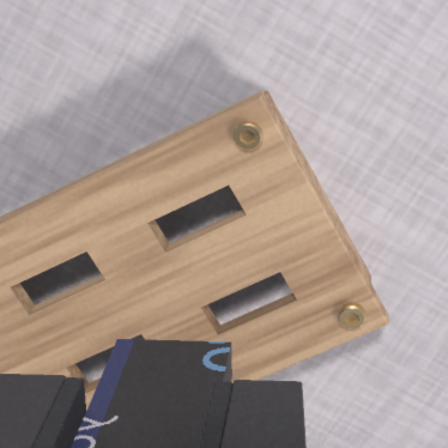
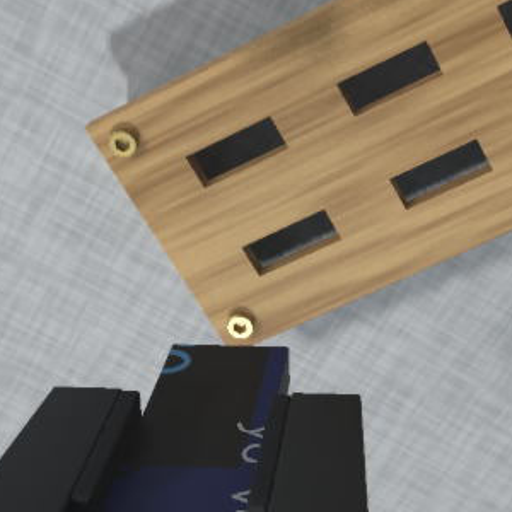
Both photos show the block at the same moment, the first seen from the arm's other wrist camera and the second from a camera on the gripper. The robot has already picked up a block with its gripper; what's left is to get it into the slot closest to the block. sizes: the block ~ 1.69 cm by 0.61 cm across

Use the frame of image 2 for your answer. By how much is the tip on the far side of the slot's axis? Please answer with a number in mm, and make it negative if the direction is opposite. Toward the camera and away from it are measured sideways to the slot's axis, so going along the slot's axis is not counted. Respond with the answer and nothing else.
-1

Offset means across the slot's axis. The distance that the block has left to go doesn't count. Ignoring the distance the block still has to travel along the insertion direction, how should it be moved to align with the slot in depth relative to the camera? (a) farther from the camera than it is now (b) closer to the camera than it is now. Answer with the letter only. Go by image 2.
a

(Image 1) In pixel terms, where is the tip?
x=175, y=357

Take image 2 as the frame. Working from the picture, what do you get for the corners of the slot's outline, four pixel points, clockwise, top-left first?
x=241, y=247, x=324, y=209, x=341, y=239, x=259, y=276

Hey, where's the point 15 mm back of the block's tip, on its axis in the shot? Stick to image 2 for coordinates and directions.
x=211, y=428

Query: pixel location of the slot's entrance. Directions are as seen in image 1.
x=196, y=219

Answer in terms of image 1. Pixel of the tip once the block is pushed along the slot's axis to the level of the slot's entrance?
x=215, y=228

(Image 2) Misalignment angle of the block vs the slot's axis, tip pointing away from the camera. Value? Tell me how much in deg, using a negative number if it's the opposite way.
0.0

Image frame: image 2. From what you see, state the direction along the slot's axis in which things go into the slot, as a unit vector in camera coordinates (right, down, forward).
[0.02, -0.32, 0.95]

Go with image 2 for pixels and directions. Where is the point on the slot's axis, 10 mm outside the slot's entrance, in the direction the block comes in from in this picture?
x=284, y=269

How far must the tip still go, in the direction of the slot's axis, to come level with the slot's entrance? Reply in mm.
42 mm

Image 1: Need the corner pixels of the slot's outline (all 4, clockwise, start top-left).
x=147, y=223, x=228, y=184, x=246, y=215, x=165, y=252

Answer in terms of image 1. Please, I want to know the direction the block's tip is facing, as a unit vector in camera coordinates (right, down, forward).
[0.02, -0.32, 0.95]

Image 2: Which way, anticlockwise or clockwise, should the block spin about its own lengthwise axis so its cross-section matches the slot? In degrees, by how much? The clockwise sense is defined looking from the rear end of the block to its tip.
28.0° anticlockwise

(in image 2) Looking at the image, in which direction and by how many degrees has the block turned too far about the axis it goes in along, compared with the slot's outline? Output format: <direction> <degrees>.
clockwise 28.0

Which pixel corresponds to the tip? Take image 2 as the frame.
x=232, y=362

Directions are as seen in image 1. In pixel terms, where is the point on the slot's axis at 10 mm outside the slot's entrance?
x=187, y=244

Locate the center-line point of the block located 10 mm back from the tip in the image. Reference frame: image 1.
x=162, y=399

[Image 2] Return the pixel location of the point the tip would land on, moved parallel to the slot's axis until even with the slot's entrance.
x=272, y=233

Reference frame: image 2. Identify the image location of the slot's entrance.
x=291, y=243
